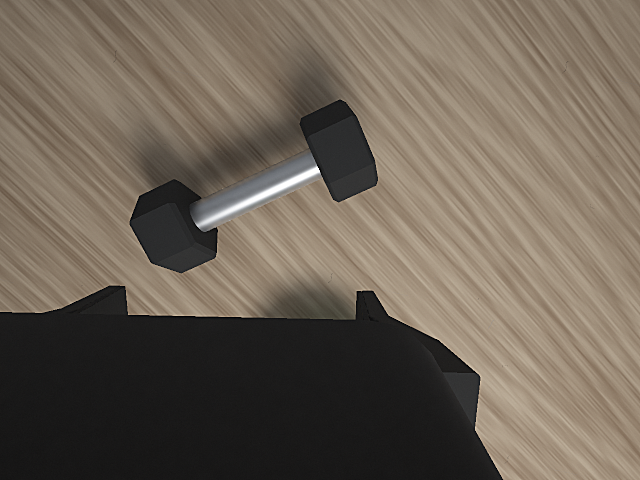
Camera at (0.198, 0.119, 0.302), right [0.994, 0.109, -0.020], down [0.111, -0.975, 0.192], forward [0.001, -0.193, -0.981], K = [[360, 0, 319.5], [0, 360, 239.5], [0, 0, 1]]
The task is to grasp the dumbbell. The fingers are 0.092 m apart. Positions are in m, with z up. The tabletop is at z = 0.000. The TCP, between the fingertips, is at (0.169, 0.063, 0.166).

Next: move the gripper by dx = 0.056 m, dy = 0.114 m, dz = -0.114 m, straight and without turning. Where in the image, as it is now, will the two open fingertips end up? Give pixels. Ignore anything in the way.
(308, 84) and (450, 85)

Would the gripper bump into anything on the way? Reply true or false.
false

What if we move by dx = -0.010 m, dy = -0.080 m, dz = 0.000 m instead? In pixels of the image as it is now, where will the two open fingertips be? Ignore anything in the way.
(104, 467) and (310, 473)
